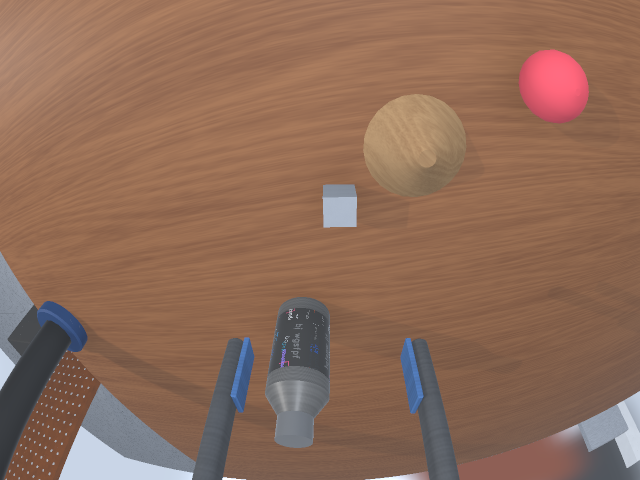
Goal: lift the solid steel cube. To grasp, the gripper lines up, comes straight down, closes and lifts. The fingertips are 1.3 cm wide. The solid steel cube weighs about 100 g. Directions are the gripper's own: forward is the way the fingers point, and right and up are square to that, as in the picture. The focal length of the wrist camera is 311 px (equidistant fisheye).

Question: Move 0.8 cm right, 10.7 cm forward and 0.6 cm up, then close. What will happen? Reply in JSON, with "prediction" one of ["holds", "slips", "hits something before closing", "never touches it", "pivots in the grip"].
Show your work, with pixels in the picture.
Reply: Open fingertips: (292, 216) and (385, 216)
Their height above the table: 2.9 cm
Way in: clear.
Between the pads: nothing. They close 0.5 cm short of it.
Answer: {"prediction": "never touches it"}

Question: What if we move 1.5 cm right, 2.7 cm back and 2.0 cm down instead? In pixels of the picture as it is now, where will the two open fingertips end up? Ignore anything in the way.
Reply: (285, 425) and (435, 419)

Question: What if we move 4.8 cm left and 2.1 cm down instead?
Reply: (169, 363) and (292, 375)
